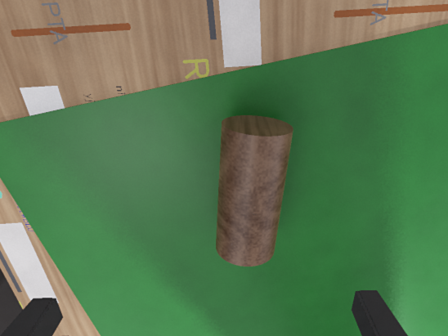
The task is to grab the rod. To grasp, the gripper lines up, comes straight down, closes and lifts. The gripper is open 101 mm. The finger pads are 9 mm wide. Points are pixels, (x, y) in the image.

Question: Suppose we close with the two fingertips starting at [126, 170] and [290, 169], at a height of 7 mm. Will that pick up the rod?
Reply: Yes.
